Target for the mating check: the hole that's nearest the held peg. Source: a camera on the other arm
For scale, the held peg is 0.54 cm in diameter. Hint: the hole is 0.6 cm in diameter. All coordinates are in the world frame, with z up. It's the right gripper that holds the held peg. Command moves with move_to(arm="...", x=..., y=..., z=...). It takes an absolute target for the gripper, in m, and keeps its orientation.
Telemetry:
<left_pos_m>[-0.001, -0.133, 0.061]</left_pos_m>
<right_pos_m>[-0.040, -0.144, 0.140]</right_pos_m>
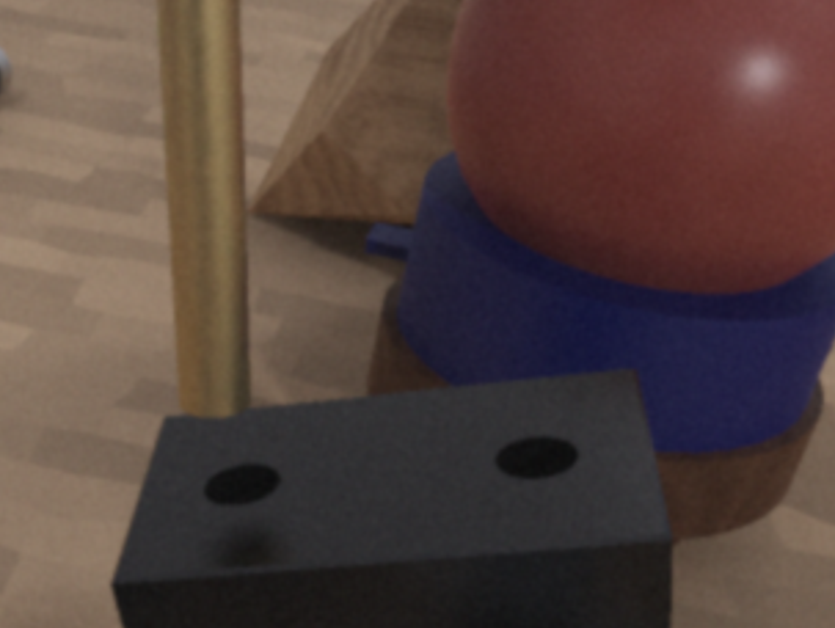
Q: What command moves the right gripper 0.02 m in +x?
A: move_to(arm="right", x=-0.020, y=-0.144, z=0.140)
